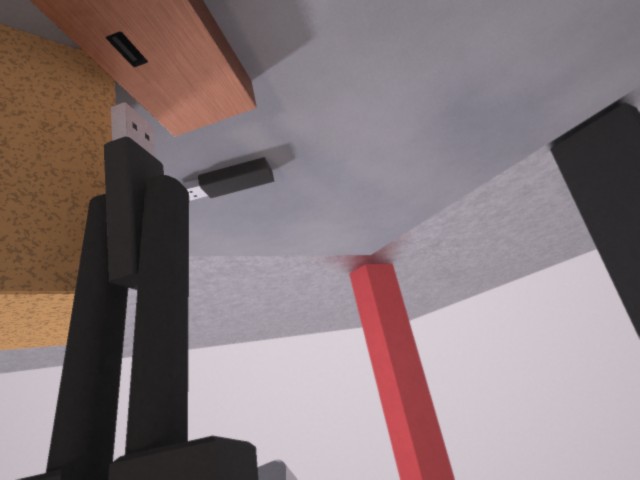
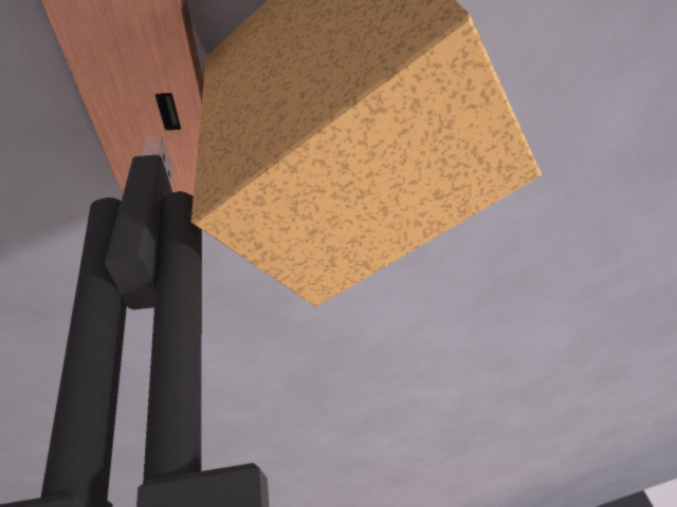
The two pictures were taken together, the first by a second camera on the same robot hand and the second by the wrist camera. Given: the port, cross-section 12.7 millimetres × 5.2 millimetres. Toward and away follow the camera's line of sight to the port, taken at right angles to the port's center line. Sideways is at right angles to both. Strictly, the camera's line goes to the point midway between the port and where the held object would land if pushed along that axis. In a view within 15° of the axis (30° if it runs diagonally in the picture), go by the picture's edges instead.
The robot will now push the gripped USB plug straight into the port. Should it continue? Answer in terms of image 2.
Yes. It's lined up and straight, so guide it straight in.
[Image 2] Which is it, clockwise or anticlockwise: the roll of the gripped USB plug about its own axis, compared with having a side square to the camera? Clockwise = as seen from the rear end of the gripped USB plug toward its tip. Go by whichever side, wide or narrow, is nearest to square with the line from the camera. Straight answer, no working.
Anticlockwise
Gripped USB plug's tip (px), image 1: (132, 117)
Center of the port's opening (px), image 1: (127, 50)
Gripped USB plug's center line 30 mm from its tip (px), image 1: (139, 215)
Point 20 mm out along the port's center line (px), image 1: (131, 105)
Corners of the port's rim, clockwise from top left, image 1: (104, 37), (120, 30), (149, 62), (133, 67)
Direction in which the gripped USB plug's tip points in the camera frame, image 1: [-0.21, -0.92, 0.34]
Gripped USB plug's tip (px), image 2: (160, 154)
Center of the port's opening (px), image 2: (168, 112)
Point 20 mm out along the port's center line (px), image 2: (161, 147)
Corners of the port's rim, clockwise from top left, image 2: (154, 93), (171, 92), (181, 129), (165, 130)
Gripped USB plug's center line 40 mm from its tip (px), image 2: (140, 257)
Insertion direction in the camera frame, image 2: [-0.17, -0.71, 0.68]
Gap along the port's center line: 23.9 mm
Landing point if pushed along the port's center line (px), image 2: (168, 112)
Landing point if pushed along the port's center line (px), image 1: (127, 50)
